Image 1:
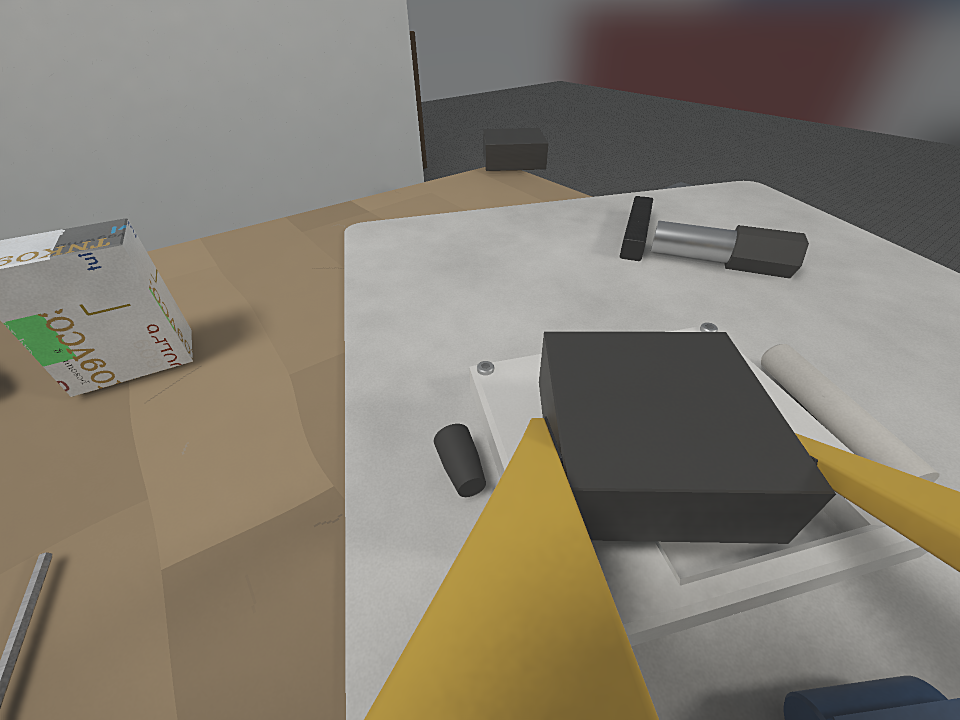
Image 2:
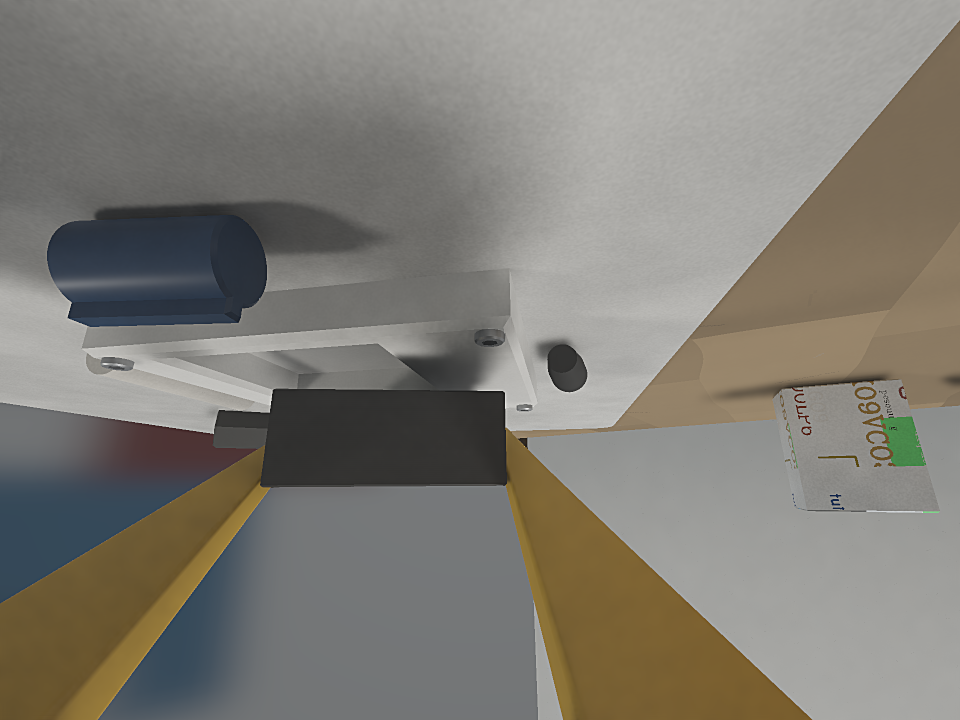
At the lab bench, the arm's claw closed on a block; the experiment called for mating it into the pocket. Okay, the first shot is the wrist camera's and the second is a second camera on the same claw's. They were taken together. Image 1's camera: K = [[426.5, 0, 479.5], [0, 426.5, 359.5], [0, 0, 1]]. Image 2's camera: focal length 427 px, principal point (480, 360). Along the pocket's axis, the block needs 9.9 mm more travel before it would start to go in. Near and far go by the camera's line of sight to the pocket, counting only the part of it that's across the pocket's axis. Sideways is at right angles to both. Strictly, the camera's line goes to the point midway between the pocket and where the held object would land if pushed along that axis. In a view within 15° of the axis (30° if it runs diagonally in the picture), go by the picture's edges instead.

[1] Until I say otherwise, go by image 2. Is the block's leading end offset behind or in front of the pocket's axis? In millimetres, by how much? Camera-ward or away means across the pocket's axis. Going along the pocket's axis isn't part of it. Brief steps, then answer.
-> Image 2: leading end at (402, 409), pocket at (324, 381)
Image 1: leading end at (641, 449), pocket at (711, 456)
Let g be the gap along the axis, d the offset away from image 2's camera, and s the offset to the right in image 2
s ≈ 24.2 mm
In image 2 it looks 7.0 mm out along the axis: 0.97 g + 0.22 d - 0.02 s = 7.0
In image 1 it looks -16.6 mm across the axis (right is positive): -0.48 d - 0.88 s = -16.6
Solving: g = 9.9 mm, d = -9.8 mm
Answer: In front, 9.8 mm
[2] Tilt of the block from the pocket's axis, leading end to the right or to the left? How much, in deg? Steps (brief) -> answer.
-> Leading end at (402, 409)
20 mm back along its center line: (399, 475)
If it were straight, that would be at (399, 475)
The difference has a component of 0.1 px to the left
At about 3.4 px/mm, that's 0.1 / 3.4 = 0.0 mm
Its tail end leans asin(0.0 / 20) = 0° that way
Answer: 0°
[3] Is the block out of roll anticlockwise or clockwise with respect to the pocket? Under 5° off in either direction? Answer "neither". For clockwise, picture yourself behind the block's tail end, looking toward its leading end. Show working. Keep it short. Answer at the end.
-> Across its leading end, its midline runs from (308, 408) to (492, 409)
Matched to the pocket, that would run from (318, 412) to (492, 405)
So it's rolled about 15° clockwise
Answer: Clockwise
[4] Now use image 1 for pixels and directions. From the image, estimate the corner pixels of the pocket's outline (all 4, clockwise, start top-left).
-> (583, 407), (730, 377), (874, 521), (682, 575)
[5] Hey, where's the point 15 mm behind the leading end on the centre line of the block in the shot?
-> (653, 416)
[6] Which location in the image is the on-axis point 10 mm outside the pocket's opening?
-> (722, 437)
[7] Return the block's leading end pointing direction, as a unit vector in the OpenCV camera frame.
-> [0.02, 0.76, 0.65]
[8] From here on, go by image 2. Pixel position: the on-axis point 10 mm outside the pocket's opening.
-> (321, 411)
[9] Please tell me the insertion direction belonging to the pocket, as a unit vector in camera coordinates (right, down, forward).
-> [-0.01, -0.96, 0.28]
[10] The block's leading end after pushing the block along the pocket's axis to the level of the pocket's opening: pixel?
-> (403, 378)
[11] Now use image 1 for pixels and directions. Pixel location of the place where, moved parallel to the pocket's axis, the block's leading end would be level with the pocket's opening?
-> (634, 469)
